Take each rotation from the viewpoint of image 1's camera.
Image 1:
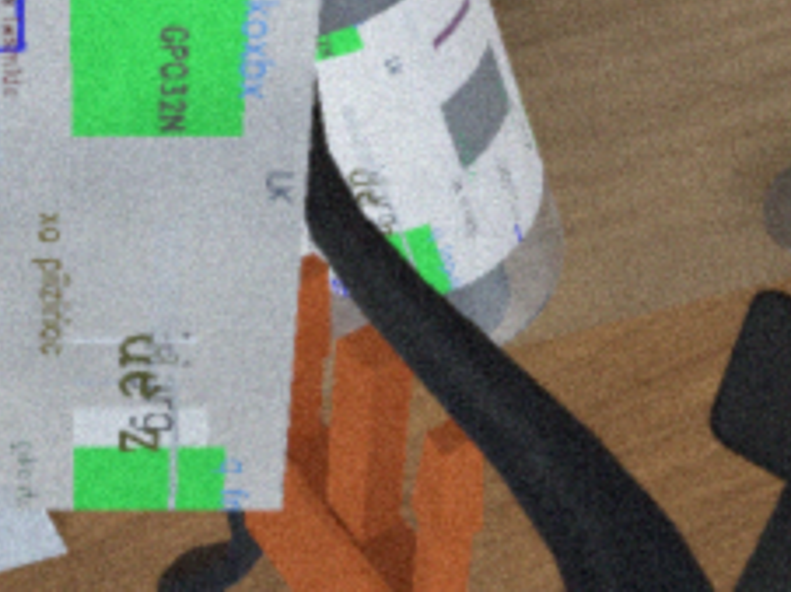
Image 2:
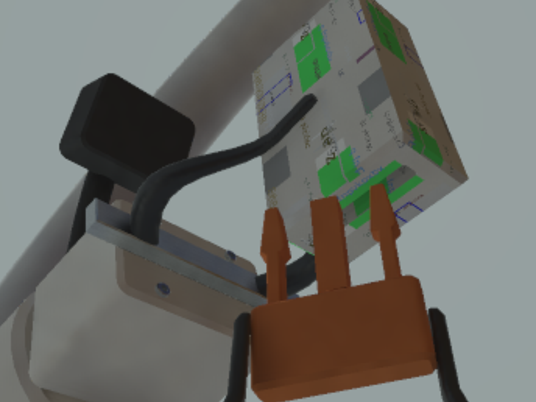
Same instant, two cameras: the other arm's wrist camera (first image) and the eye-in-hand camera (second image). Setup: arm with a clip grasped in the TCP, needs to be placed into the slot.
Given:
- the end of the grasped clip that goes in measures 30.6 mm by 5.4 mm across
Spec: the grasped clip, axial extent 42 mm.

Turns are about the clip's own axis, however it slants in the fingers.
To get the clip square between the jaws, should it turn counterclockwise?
Yes
